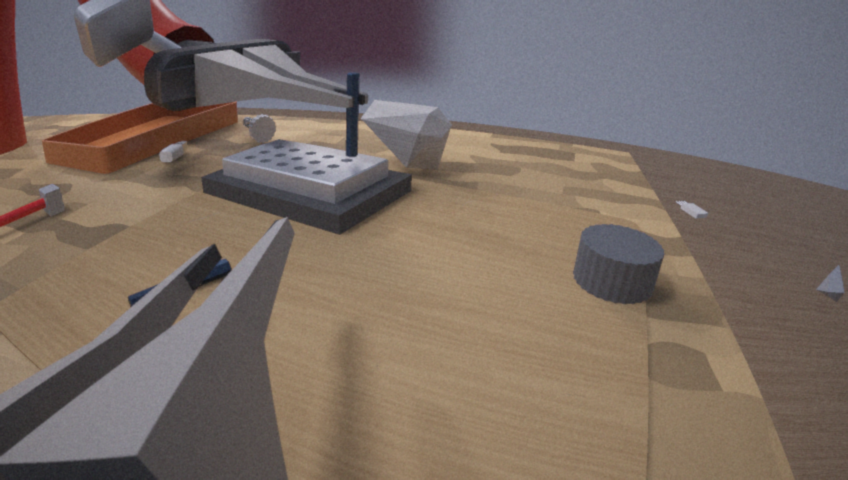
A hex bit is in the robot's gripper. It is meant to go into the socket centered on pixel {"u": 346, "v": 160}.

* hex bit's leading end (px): [351, 156]
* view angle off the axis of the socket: 72.5°
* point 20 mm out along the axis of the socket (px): [346, 127]
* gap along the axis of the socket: 4.7 mm
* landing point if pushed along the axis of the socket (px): [351, 163]
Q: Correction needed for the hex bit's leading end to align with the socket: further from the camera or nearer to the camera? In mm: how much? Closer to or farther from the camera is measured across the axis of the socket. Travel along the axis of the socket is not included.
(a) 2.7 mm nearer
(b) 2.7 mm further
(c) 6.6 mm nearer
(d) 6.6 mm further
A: d
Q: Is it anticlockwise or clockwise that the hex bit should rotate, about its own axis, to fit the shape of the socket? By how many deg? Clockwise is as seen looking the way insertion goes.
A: Unclear from this view: somewhere between 19.0° clockwise and 18.0° anticlockwise. A closer look or another angle would help.
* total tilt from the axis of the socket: 1.1°
